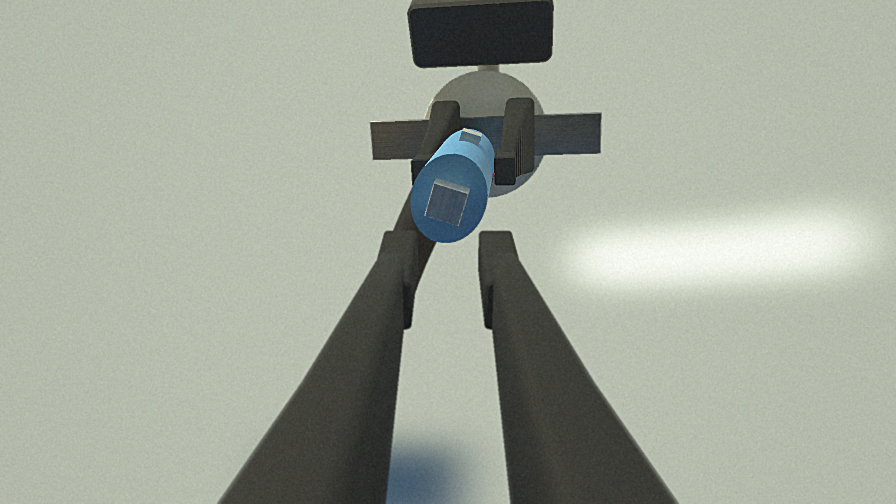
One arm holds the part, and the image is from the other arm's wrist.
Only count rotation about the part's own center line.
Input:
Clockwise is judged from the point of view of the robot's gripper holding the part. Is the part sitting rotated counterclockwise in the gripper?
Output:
yes

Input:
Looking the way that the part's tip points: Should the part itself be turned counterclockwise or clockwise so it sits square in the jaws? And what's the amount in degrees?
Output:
clockwise, 19 degrees
